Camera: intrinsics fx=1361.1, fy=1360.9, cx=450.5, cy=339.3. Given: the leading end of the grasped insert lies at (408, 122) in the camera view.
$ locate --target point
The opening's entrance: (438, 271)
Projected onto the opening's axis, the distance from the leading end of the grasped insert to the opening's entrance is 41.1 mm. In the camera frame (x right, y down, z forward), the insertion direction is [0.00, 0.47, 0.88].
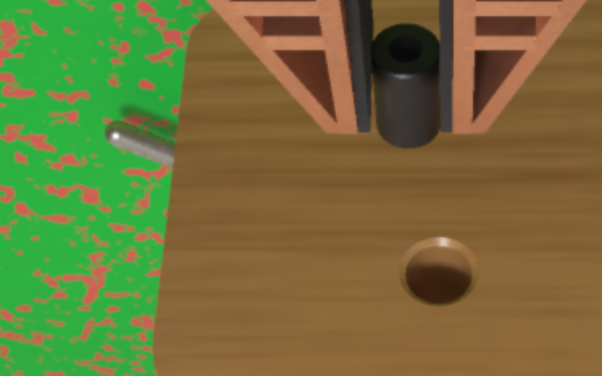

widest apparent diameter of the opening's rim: 67 px
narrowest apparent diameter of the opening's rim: 58 px
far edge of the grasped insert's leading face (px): (408, 95)
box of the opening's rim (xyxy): [405, 242, 472, 300]
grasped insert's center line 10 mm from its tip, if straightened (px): (406, 73)
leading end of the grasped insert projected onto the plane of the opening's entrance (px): (415, 278)
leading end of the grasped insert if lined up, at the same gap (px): (436, 113)
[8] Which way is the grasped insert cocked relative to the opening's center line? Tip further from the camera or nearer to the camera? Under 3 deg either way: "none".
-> none
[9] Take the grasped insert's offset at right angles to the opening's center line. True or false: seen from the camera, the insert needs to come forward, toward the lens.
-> False
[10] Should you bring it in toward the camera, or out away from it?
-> Out away from it
